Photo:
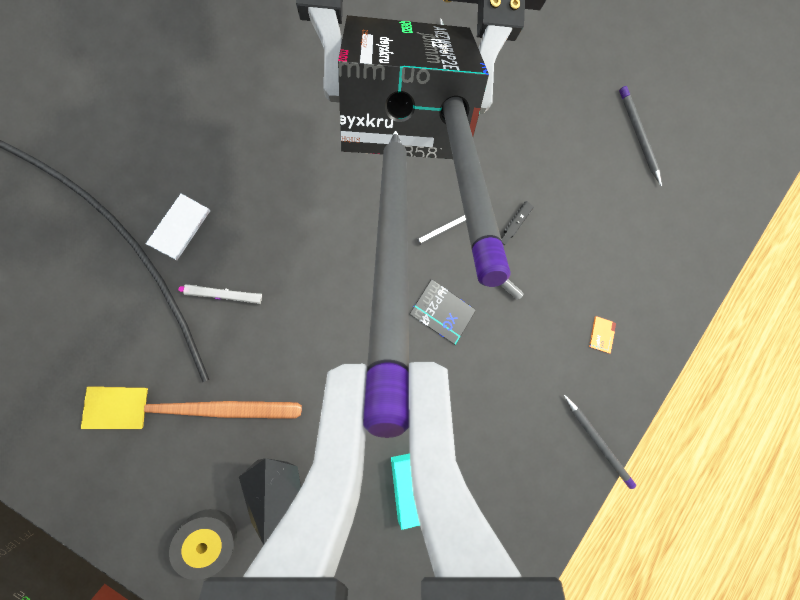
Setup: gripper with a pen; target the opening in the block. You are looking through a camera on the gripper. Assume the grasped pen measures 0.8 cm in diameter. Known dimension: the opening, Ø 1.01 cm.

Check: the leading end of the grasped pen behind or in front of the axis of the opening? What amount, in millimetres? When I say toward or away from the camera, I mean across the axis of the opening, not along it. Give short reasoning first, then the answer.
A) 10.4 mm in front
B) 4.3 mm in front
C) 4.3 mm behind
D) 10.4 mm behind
Leading end at (395, 132), opening at (400, 106)
Gap along the axis ≈ 10.6 mm
Pushed straight in, it lands at (395, 118)
Its miss has a component of 11.3 px away from the viewer
Scale that way ≈ 2.6 px/mm
Offset = 11.3 / 2.6 = 4.3 mm
Final answer: C

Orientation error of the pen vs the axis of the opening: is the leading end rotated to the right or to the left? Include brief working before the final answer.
Leading end at (395, 132)
50 mm back along its center line: (393, 208)
If it were straight, that would be at (398, 219)
The difference has a component of 4.9 px to the left
At about 3.45 px/mm, that's 4.9 / 3.45 = 1.4 mm
Its tail end leans asin(1.4 / 50) = 2° that way, so its leading end points to the right
Final answer: right

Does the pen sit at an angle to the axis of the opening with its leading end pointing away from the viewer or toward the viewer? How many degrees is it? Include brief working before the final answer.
If it were straight, the pen would be seen about 28° from end-on
It's seen about 24° from end-on
Its tail end leans 28 - 24 = 4° toward the viewer, so its leading end points away from the viewer
Final answer: away, 4°
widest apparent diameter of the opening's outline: 27 px
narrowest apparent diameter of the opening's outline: 26 px
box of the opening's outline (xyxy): [386, 93, 413, 119]
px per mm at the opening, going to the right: 2.6
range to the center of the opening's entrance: 16.2 cm
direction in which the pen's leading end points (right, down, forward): [0.01, -0.74, 0.68]
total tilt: 5°
